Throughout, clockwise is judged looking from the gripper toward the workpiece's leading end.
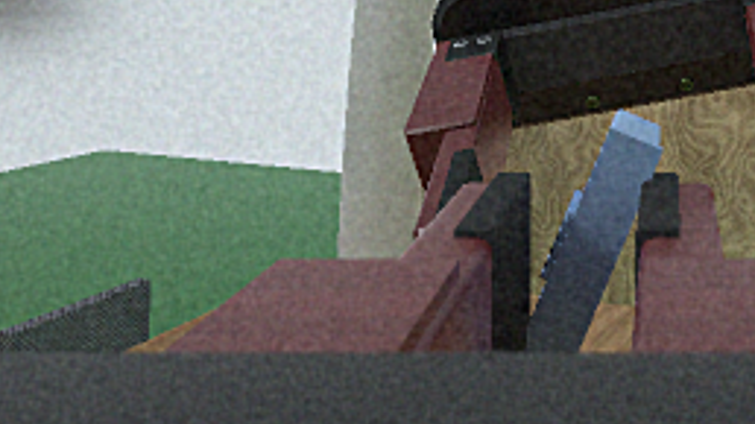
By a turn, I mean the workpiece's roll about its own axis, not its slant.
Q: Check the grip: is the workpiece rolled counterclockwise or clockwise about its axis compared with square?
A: Clockwise
